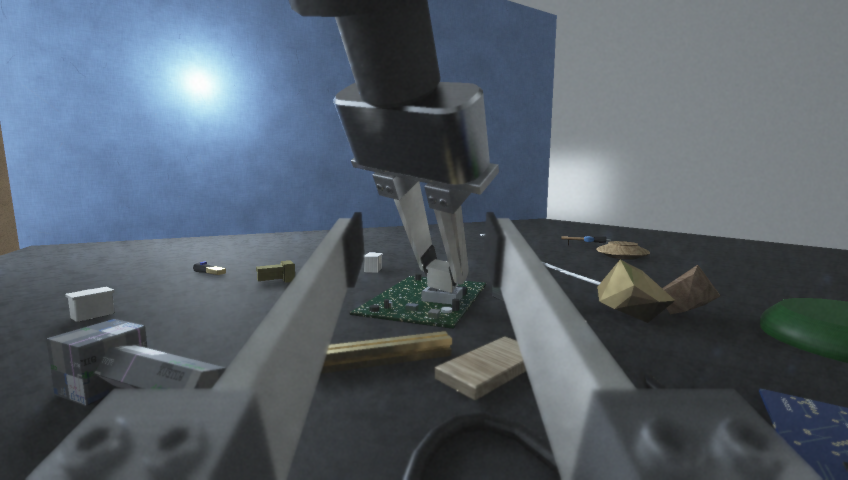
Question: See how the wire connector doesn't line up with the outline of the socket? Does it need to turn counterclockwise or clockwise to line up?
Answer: counterclockwise
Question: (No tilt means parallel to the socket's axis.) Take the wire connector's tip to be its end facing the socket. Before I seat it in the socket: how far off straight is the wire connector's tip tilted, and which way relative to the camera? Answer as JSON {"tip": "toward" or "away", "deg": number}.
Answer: {"tip": "away", "deg": 15.9}
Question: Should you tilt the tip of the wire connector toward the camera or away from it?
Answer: toward
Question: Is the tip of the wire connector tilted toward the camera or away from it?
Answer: away
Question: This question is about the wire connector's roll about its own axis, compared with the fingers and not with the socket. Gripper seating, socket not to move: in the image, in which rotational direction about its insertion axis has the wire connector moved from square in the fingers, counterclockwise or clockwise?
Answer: Counterclockwise
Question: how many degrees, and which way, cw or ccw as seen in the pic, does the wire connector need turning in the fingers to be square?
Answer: 9.4° cw
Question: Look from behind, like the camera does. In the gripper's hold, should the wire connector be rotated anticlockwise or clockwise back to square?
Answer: It should be rotated clockwise by 9.4 degrees.
